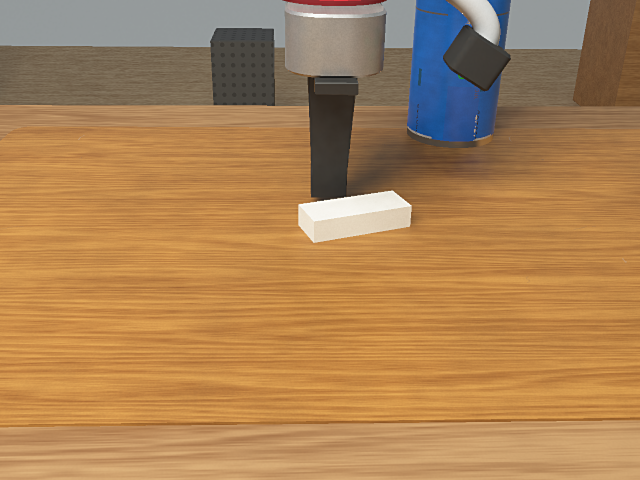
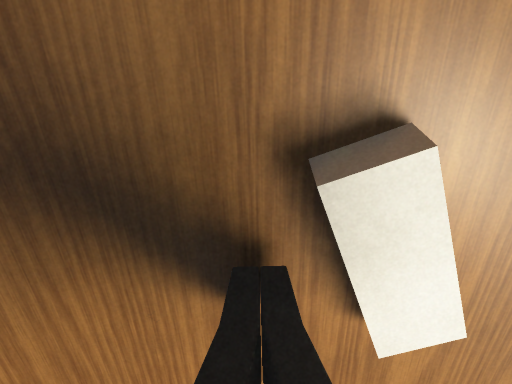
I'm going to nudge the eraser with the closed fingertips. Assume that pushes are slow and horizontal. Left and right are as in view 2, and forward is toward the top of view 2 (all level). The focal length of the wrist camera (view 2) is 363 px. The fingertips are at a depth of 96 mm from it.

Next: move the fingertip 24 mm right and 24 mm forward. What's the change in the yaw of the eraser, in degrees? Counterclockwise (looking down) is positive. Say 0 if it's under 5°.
-21
